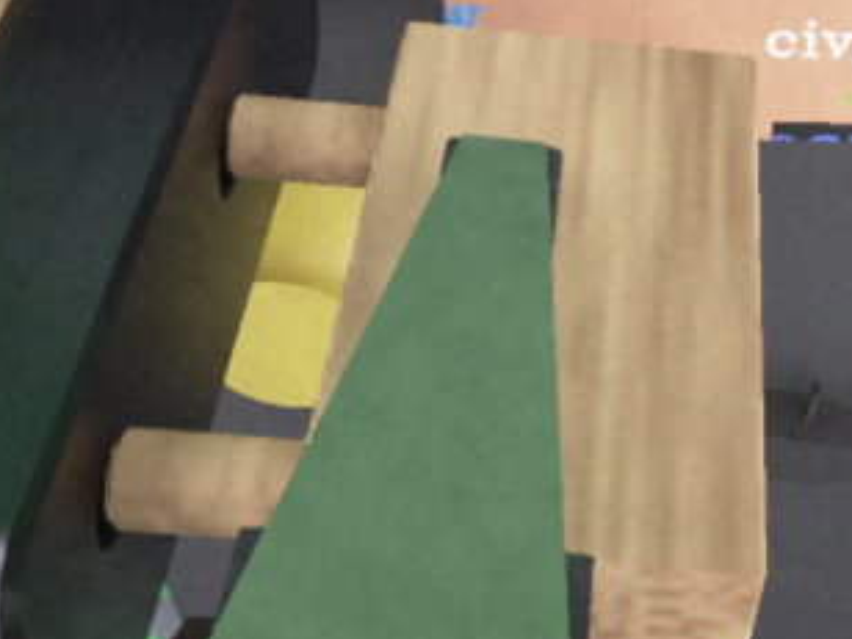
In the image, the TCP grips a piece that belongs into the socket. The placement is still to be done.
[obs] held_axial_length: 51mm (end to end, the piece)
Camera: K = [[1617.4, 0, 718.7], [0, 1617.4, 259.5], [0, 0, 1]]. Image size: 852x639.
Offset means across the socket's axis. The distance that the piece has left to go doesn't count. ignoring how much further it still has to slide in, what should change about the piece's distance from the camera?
make it farther
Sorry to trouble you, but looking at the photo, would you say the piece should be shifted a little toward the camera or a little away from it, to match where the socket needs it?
away
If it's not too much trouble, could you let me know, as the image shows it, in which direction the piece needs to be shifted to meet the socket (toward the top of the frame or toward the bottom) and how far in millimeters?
Toward the bottom of the frame, 1.6 mm
